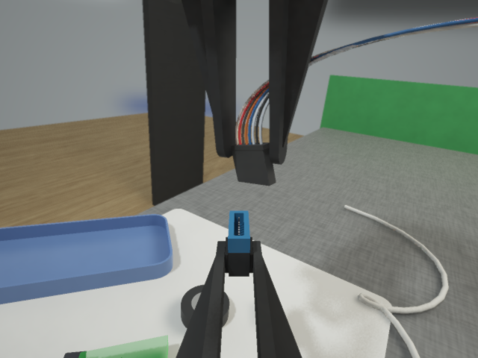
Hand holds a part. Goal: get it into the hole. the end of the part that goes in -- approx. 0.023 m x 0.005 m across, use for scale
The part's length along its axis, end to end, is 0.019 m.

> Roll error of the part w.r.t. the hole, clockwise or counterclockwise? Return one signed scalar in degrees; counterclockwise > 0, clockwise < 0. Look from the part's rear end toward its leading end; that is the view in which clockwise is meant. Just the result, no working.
40
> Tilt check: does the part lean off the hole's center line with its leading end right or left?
right
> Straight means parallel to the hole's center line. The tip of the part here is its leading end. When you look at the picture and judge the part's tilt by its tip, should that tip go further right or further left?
The tip should go further left.
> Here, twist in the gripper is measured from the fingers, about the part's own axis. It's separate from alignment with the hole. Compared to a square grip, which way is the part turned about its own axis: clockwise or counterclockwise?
clockwise
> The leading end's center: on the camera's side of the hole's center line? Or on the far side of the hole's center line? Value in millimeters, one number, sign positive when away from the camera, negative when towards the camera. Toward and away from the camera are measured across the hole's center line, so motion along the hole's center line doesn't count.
-5.9
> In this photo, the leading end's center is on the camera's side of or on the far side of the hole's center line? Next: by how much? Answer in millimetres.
camera's side, 5.9 mm
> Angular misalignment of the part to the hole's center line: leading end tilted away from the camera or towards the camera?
towards
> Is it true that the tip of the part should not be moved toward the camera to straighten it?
Yes
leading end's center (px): [256, 182]
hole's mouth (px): [239, 223]
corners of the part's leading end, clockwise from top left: [237, 181], [244, 178], [276, 182], [269, 186]
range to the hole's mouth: 15.2 cm
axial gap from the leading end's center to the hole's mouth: 26.9 mm
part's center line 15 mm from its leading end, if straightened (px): [256, 152]
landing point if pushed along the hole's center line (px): [254, 229]
